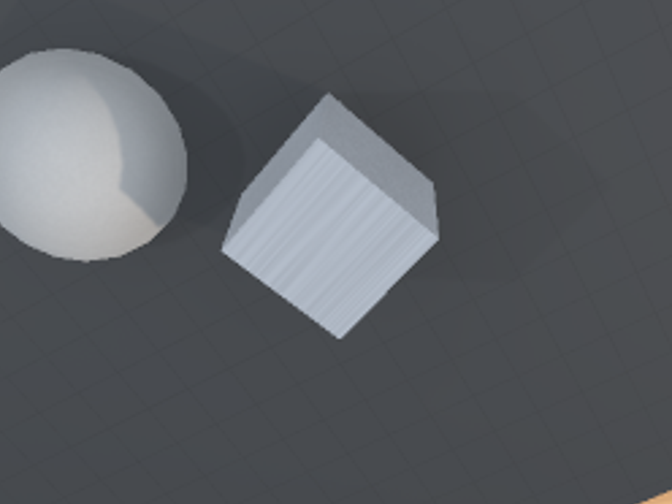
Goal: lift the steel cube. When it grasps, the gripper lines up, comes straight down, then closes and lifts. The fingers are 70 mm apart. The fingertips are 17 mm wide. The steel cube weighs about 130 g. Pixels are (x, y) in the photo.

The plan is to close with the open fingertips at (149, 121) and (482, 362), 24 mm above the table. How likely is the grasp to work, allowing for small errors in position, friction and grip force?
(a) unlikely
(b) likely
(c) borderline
c
